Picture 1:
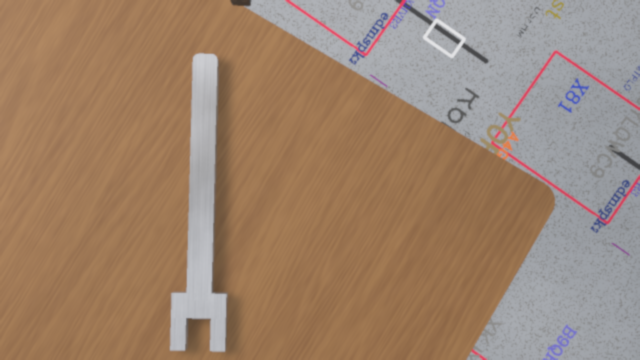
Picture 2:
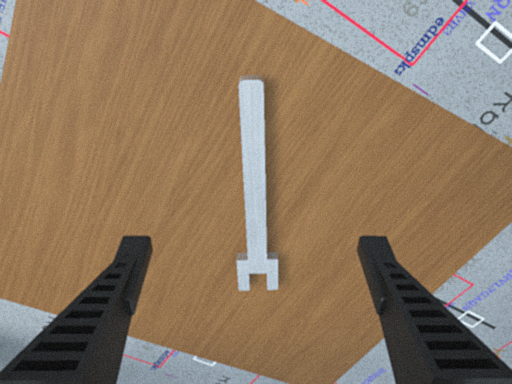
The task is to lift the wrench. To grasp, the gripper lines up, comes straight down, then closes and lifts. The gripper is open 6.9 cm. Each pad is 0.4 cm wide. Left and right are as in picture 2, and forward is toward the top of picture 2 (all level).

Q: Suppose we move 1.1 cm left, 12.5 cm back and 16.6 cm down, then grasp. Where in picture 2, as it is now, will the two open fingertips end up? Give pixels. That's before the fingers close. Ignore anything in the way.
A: (199, 225) and (281, 225)

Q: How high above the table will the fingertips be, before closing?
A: 0.5 cm

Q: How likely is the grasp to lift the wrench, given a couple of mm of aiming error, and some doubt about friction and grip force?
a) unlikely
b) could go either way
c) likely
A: c

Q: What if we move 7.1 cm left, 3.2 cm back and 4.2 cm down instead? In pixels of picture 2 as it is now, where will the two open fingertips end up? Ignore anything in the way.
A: (26, 235) and (176, 235)

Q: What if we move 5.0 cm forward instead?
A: (125, 99) and (383, 100)
